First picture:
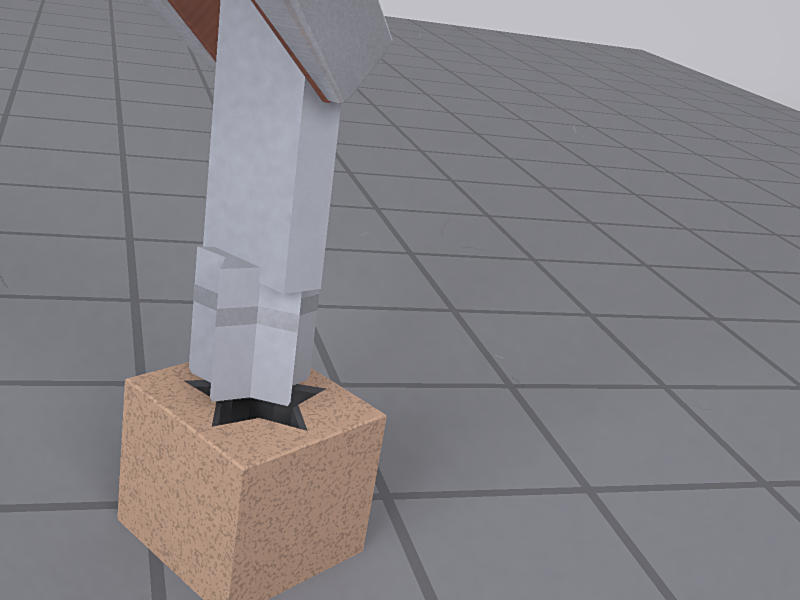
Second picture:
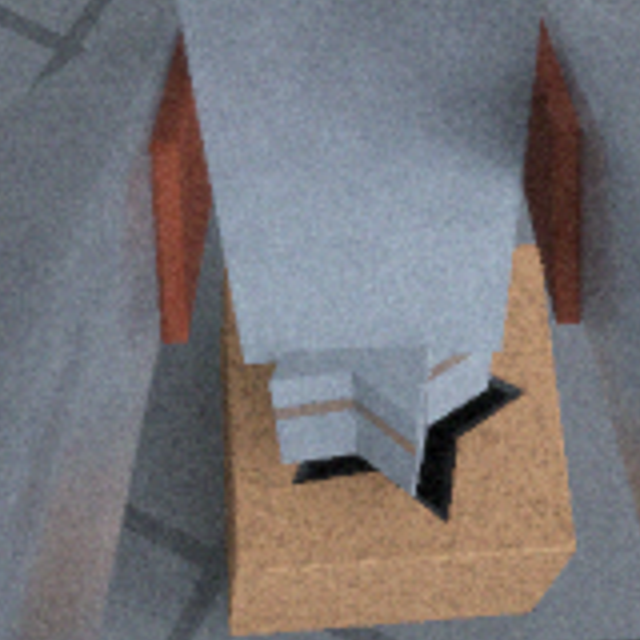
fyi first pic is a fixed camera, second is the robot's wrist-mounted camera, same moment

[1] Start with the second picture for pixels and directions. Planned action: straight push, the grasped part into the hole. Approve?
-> Not yet. Tilt the grasped part's top 6° to the right, pivoting on its tip. Twist it 2° anticlockwise, as seen from its top. Move the grasped part 2.4 mm to the right and 1.0 mm away from the viewer. Then guide it straight in.
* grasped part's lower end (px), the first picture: (249, 383)
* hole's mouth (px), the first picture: (257, 396)
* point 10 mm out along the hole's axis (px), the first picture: (262, 352)
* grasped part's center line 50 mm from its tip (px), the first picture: (271, 140)
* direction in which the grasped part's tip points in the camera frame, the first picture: [-0.13, 0.95, 0.29]
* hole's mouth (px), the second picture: (395, 399)
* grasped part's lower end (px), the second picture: (374, 396)
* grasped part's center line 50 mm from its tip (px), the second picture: (368, 209)
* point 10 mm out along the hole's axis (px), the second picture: (404, 372)
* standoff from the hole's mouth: 1.7 mm
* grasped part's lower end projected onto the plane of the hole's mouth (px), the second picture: (373, 401)
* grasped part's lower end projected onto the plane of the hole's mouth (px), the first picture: (248, 390)
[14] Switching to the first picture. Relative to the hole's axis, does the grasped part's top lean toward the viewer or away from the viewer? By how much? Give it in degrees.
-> away, 6°
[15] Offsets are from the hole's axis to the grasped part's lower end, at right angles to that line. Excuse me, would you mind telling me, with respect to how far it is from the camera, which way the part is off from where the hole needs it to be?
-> Too far from the camera
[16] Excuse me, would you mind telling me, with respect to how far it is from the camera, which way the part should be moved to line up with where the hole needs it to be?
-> Nearer the camera
